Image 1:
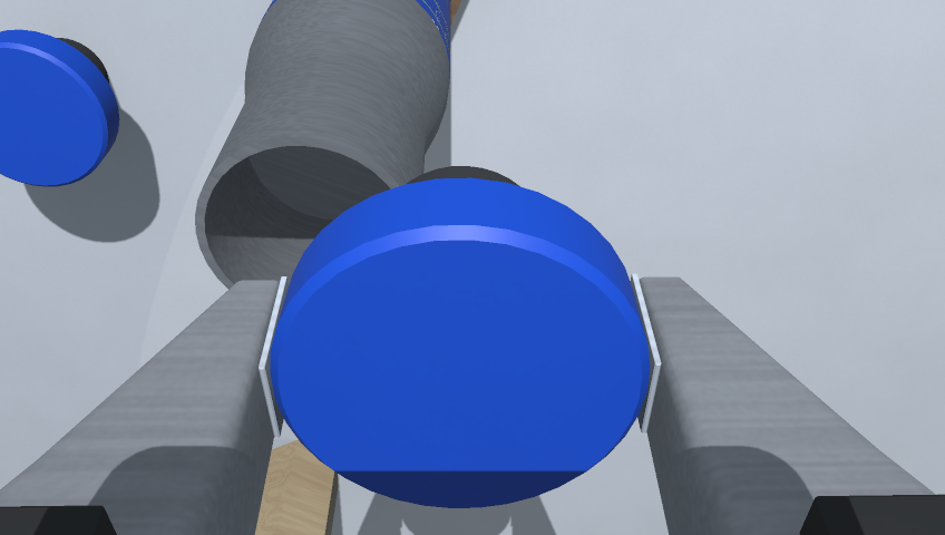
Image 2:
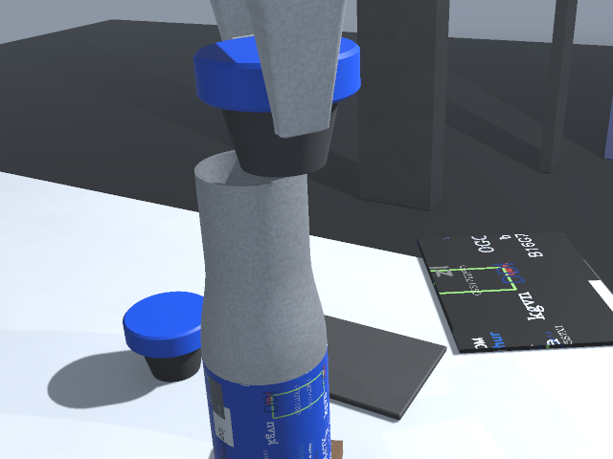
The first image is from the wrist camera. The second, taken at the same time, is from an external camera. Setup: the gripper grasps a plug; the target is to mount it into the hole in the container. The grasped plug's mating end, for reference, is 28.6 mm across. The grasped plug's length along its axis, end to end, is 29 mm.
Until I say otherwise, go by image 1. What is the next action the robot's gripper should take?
Shift the plug 21.1 mm left and 8.2 mm away from the camera. Then slide it straight in.
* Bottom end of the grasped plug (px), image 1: (462, 238)
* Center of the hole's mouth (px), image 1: (308, 237)
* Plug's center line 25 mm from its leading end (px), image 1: (460, 364)
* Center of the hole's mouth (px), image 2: (250, 165)
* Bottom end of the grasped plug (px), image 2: (283, 162)
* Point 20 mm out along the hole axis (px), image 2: (245, 97)
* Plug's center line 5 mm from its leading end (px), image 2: (282, 143)
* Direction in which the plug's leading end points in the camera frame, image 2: [0.04, 0.91, 0.41]
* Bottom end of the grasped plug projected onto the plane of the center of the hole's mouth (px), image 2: (285, 190)
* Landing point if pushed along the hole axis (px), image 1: (461, 209)
